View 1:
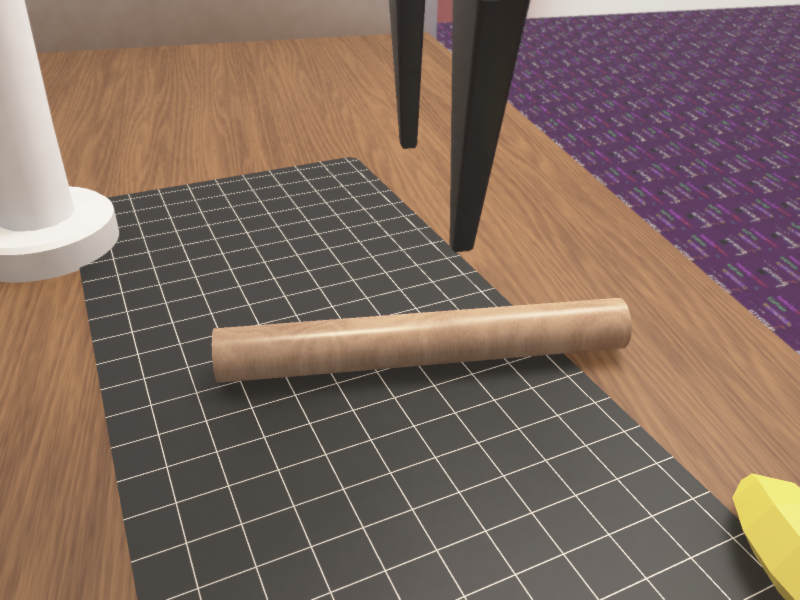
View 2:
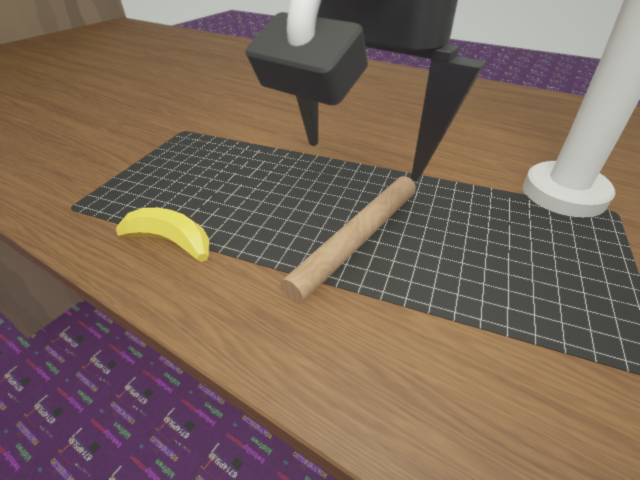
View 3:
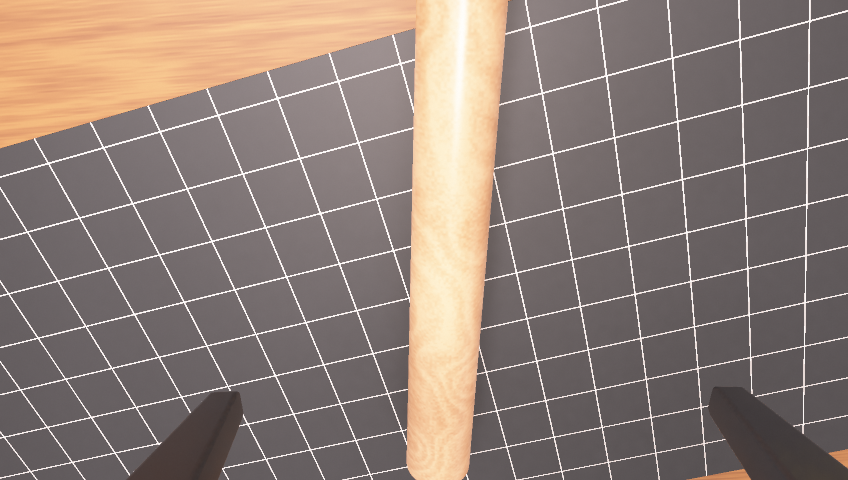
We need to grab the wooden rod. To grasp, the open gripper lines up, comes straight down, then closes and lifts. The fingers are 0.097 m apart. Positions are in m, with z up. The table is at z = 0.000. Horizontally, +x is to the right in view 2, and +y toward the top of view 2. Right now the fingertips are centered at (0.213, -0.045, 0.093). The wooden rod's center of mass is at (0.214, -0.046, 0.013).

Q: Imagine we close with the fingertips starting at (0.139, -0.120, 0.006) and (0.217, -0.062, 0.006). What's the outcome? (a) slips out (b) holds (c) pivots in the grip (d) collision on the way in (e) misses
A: d
